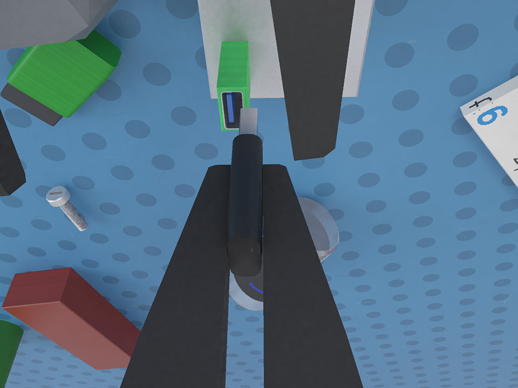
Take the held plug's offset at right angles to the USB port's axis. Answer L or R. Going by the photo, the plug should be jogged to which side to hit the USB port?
L
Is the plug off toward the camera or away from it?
away
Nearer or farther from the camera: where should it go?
nearer
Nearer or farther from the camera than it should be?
farther
